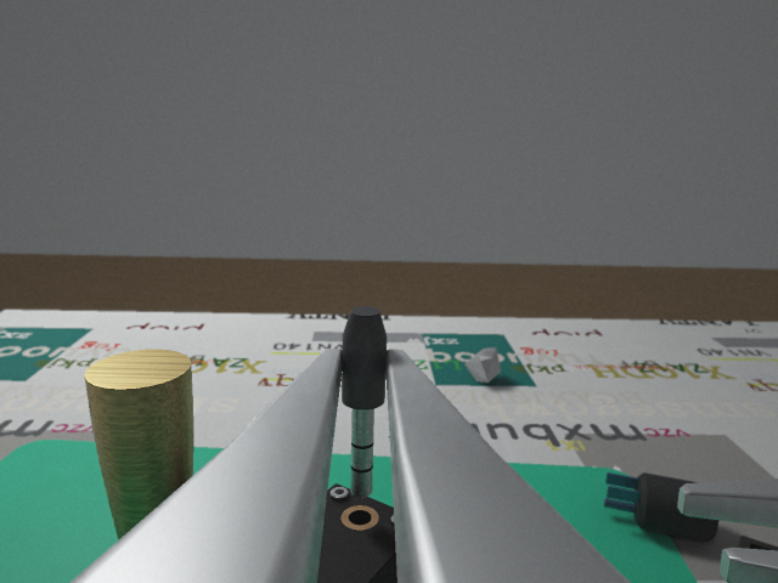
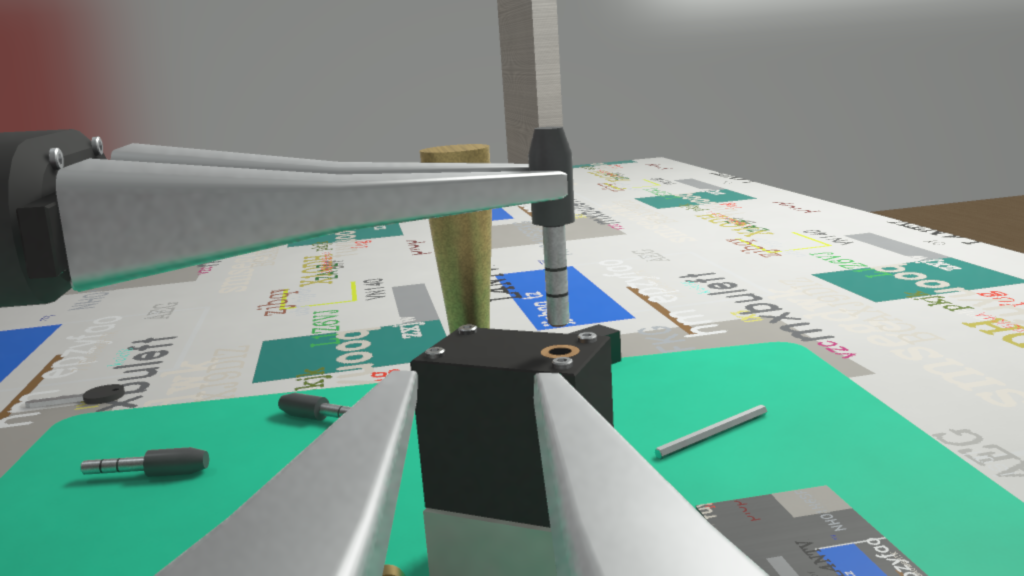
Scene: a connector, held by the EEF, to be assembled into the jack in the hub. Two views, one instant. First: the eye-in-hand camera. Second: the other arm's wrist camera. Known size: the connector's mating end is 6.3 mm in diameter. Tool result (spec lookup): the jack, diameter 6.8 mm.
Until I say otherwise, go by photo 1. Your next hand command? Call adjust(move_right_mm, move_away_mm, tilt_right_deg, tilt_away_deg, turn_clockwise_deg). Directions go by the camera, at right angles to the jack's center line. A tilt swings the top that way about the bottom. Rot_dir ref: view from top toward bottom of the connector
adjust(-0.2, 0.0, 0, 0, 0)

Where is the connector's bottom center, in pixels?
(361, 493)

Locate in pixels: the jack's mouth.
(360, 517)

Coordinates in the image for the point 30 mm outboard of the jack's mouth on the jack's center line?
(361, 426)

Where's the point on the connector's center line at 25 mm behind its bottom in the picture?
(362, 416)

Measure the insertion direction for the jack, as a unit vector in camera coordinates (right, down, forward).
[-0.03, 0.96, 0.28]

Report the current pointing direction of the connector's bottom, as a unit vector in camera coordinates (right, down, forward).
[-0.03, 0.96, 0.28]

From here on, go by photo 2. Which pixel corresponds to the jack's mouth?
(560, 351)

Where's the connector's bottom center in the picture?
(558, 324)

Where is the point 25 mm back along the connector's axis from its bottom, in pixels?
(554, 239)

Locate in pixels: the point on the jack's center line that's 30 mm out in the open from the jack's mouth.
(554, 250)

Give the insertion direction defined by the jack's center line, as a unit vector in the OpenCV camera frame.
[0.07, 0.96, 0.26]

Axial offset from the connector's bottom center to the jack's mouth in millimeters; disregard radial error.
8.1 mm

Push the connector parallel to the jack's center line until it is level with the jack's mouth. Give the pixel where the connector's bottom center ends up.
(560, 351)

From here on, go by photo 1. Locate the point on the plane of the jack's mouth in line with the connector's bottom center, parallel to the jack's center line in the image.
(360, 517)

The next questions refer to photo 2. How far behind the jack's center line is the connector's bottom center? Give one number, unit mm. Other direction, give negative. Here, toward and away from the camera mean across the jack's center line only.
-0.2

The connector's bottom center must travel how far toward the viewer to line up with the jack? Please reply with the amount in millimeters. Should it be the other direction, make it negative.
-0.2
